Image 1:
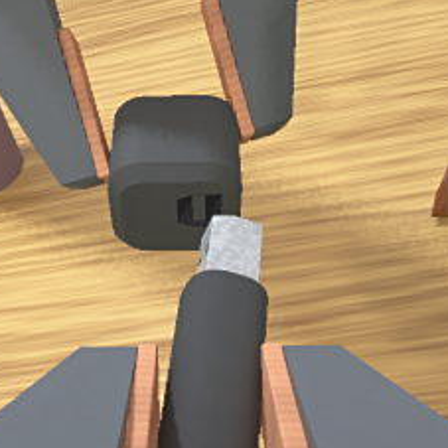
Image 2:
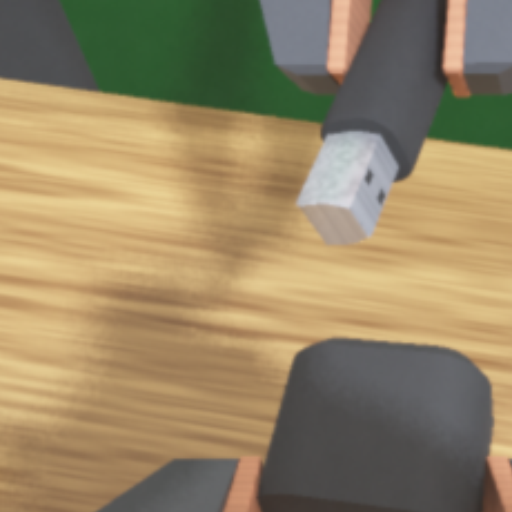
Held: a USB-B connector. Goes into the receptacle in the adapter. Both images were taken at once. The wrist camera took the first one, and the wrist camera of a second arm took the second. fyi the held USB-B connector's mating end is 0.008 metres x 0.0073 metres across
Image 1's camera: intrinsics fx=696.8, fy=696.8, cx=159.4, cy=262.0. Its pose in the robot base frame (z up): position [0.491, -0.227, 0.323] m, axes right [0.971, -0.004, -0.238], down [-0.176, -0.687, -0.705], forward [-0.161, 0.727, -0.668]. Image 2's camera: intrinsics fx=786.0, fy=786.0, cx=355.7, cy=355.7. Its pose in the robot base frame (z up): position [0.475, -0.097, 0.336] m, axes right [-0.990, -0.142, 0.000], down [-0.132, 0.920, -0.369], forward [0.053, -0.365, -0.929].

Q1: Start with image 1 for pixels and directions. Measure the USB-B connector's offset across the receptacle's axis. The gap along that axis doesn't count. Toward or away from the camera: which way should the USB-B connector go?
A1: Away from the camera
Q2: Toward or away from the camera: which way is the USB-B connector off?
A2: Toward the camera
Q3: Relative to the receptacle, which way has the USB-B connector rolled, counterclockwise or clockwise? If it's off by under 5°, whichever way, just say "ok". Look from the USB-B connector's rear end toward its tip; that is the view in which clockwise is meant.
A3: clockwise
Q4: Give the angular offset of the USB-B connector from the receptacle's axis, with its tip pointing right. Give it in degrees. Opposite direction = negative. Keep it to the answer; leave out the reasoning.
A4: +7
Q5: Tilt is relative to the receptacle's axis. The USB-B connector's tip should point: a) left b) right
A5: a
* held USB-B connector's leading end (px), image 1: [230, 232]
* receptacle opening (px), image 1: [199, 211]
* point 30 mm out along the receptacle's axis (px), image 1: [201, 358]
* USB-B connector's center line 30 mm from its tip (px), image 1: [210, 411]
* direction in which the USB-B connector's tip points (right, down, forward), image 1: [0.15, -0.77, 0.62]
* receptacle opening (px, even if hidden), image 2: [362, 368]
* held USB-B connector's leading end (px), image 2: [335, 224]
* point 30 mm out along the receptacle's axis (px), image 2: [404, 184]
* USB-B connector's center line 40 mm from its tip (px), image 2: [425, 12]
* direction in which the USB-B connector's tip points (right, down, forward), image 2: [-0.32, 0.84, -0.44]
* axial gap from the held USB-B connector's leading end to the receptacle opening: 0.0141 m
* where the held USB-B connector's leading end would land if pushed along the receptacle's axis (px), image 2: [309, 321]
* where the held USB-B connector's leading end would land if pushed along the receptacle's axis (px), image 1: [226, 168]
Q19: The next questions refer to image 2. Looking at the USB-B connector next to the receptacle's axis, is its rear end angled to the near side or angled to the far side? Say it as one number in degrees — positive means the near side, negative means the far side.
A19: +2
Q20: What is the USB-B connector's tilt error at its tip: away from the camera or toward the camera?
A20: The tip is off by 2° away from the camera.
